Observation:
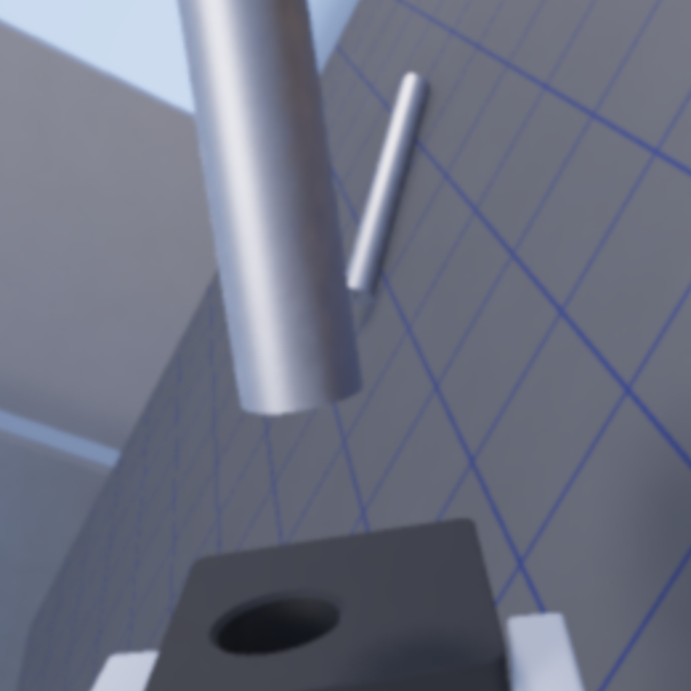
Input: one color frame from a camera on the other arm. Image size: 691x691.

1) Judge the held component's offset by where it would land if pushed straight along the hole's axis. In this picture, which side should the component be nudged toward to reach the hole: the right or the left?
It should be nudged toward the left.
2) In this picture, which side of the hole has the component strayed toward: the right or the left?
It has strayed toward the right.
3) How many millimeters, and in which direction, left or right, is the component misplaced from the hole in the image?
6.5 mm, right
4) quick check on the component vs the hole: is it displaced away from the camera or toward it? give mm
away from the camera, 2.9 mm
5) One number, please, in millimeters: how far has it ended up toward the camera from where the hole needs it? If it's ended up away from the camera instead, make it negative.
-2.9 mm
